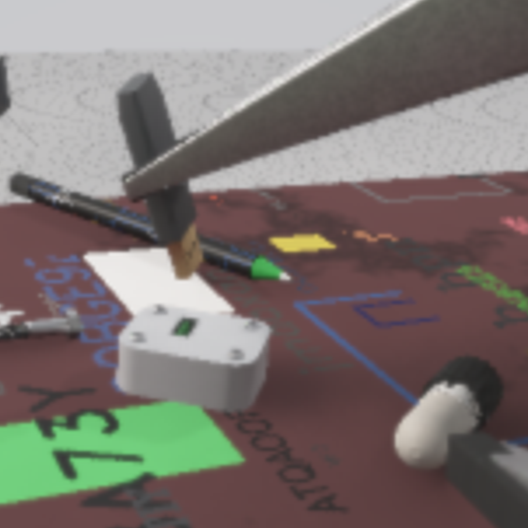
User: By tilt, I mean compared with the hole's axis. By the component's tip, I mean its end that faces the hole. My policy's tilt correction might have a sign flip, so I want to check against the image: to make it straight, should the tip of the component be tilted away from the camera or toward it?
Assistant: The tip should be tilted toward the camera.
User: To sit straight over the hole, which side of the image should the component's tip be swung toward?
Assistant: Left
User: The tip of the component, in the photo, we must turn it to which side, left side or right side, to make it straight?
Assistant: left
